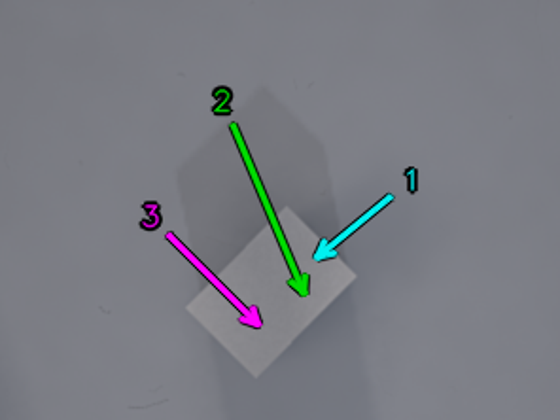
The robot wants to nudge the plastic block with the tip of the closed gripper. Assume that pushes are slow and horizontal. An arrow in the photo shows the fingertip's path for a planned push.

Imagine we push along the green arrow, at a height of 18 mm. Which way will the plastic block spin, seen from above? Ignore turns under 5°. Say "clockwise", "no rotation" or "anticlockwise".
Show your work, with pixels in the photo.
The push goes from (233, 125) to (303, 292).
In the photo, it goes mostly down.
The center of mass is at (274, 293).
The push's line passes right of the center of mass.
Pushing down, right of the center of mass, turns it clockwise.
Answer: clockwise
